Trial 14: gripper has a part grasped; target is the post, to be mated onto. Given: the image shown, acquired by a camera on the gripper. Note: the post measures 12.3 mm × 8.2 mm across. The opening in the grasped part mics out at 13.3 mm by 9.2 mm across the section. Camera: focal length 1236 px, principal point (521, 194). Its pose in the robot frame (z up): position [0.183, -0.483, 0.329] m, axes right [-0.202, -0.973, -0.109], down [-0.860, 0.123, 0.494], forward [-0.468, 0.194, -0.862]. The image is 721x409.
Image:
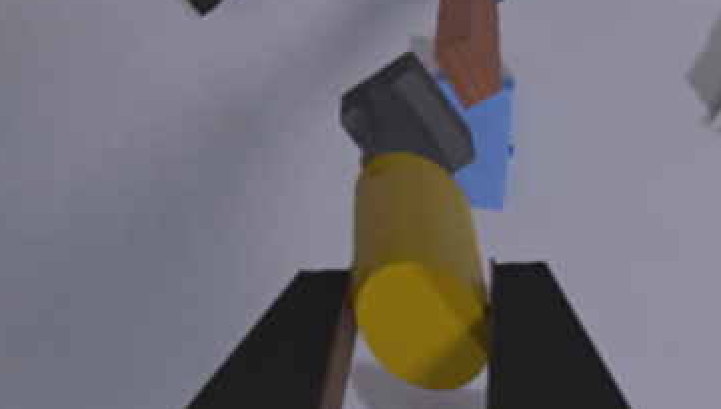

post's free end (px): (467, 74)
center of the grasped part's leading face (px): (406, 115)
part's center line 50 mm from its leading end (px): (416, 227)
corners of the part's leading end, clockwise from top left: (338, 96), (410, 47), (472, 133), (402, 179)
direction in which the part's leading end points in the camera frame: [-0.11, -0.39, 0.91]
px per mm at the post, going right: 5.3
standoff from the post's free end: 9.3 mm
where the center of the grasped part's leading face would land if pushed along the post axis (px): (409, 96)
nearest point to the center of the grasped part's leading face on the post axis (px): (467, 92)
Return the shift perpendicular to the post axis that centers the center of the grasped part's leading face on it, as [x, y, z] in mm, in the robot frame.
[2.0, -11.7, -1.9]
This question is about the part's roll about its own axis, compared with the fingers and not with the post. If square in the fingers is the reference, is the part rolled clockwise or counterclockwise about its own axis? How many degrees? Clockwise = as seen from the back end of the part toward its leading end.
counterclockwise, 30.9 degrees
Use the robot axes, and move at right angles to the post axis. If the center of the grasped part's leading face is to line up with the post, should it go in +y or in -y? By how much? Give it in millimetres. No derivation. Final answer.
-y, 11.7 mm
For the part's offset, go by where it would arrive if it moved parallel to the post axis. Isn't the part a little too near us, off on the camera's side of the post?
No
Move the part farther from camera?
No
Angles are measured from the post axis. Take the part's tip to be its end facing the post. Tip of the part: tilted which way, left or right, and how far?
4.4° to the left
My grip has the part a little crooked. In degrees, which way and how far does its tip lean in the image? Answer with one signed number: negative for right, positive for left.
4.4°
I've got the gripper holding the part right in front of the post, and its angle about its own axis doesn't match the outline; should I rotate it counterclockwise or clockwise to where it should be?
Rotate it 5.5° clockwise.
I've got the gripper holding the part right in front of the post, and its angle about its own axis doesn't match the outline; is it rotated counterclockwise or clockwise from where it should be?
It's rotated 5.5° counterclockwise from where it should be.
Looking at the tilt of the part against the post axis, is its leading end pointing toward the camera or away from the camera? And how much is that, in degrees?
away, 3.1 degrees
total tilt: 5.3 degrees
